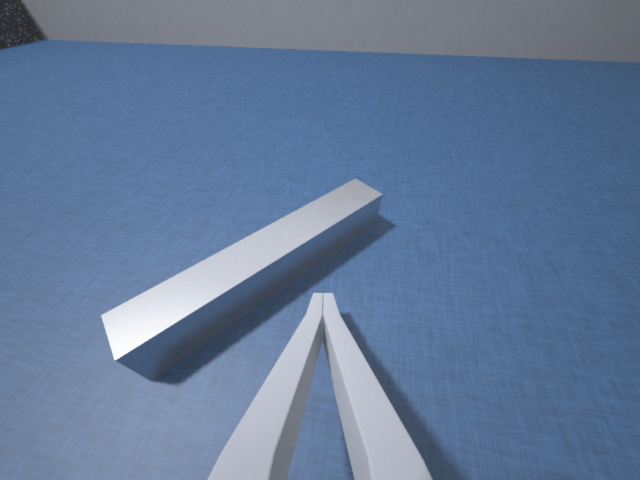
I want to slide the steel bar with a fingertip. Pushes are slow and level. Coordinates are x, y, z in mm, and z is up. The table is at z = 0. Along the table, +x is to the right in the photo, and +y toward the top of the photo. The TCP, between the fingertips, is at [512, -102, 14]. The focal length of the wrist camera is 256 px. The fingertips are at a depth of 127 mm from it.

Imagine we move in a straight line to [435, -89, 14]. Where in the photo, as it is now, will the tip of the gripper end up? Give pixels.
[178, 282]

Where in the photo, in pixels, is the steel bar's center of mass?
[274, 258]

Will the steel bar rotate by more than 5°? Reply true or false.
true

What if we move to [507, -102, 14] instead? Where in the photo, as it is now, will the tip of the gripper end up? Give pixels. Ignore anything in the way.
[312, 304]
